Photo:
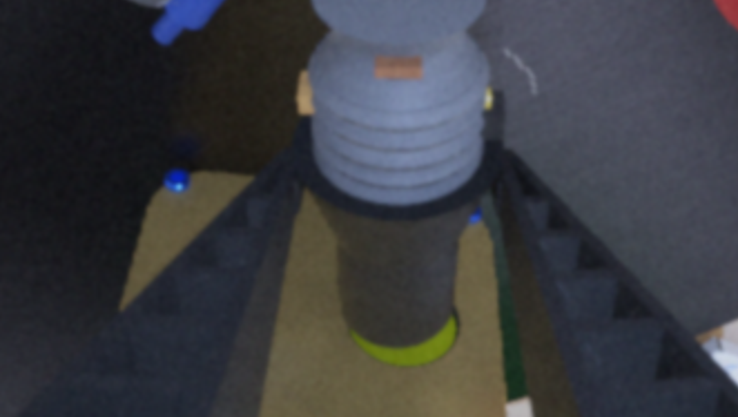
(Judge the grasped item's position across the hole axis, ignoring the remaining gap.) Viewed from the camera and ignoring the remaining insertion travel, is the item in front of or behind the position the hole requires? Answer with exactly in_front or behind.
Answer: in_front
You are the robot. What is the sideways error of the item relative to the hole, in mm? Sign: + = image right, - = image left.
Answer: -2.0 mm
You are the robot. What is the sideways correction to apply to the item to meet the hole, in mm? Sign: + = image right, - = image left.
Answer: +2.0 mm
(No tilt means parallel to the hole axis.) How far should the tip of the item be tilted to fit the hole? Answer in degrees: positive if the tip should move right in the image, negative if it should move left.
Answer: -7.7°
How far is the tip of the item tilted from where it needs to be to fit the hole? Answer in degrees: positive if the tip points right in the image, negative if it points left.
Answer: +7.7°
